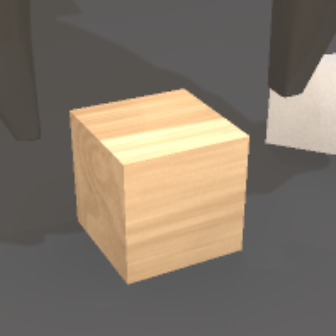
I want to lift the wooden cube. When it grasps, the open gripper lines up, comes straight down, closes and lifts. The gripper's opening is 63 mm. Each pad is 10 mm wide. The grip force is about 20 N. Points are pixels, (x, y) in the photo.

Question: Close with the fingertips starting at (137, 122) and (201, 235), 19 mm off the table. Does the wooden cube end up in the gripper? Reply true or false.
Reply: true
